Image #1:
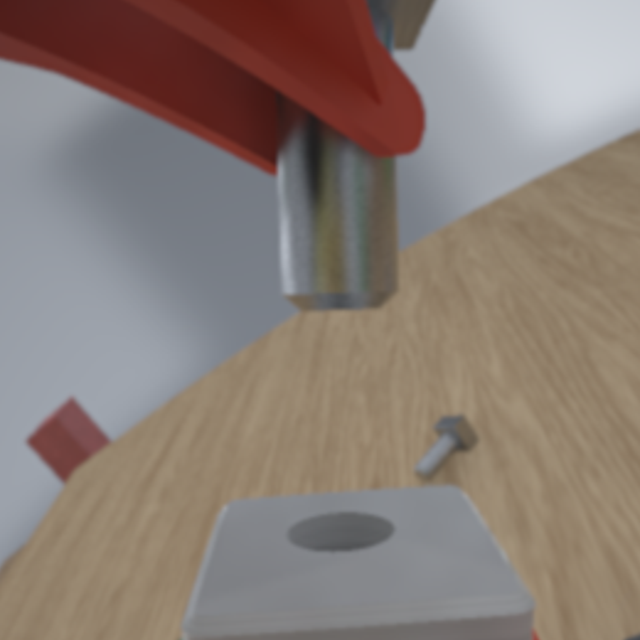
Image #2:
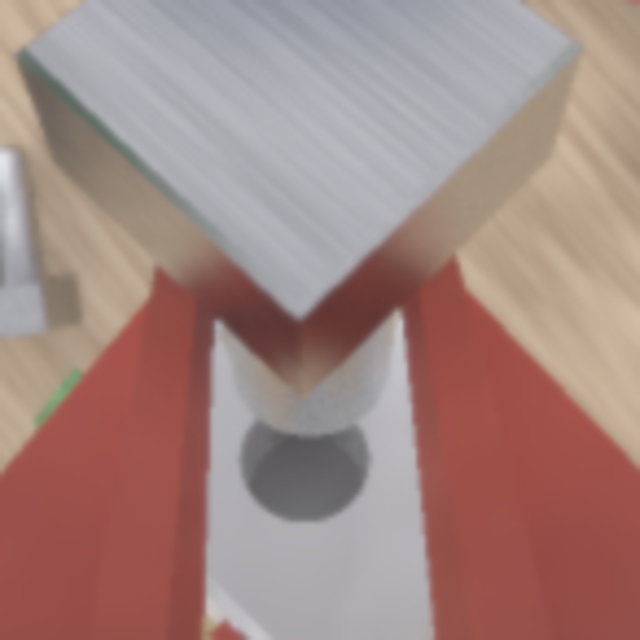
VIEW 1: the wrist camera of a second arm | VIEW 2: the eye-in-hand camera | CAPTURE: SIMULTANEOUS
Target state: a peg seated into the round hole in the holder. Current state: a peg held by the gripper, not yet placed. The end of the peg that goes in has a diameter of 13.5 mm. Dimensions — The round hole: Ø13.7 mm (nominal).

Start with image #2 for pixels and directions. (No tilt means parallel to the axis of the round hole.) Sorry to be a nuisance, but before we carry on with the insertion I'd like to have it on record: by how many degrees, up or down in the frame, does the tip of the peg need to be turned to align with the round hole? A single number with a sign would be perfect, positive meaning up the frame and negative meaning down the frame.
+2.0°

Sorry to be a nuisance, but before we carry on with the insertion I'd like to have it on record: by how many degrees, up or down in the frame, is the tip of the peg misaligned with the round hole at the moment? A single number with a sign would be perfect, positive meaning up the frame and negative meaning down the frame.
-2.0°

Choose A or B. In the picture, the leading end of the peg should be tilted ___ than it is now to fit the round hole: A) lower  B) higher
B

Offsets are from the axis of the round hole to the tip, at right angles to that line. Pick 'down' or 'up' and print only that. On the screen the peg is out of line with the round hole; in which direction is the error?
up

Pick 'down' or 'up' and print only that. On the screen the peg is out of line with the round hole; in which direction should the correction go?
down

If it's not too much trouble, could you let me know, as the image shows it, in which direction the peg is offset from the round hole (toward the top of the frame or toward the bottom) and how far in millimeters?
Toward the top of the frame, 1.2 mm

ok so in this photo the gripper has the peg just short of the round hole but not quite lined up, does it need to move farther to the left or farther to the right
farther to the left
